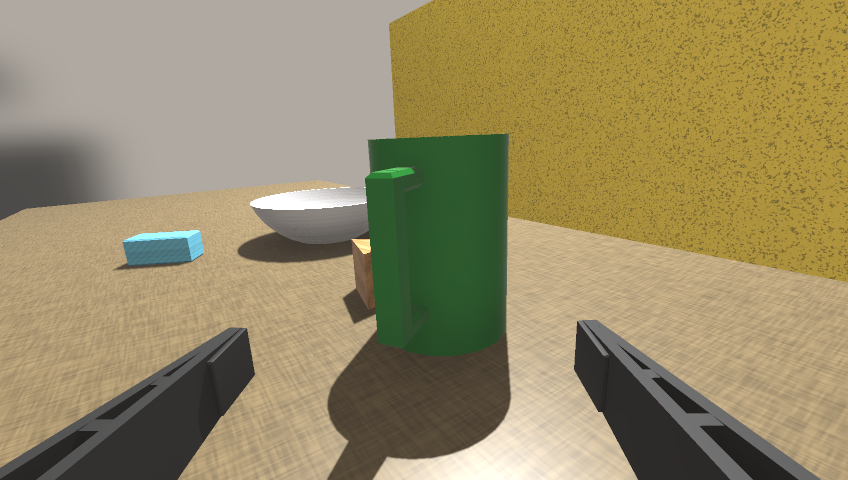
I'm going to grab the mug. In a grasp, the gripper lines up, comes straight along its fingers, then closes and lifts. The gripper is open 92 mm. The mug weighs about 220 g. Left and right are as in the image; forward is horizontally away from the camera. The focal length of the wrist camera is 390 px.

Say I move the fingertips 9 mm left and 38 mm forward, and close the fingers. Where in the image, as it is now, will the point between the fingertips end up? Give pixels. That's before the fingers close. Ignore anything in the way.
[389, 297]

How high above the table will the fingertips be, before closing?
45 mm

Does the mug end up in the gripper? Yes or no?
No

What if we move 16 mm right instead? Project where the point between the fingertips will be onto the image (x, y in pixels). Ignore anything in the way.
[466, 346]

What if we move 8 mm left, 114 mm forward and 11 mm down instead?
[403, 262]
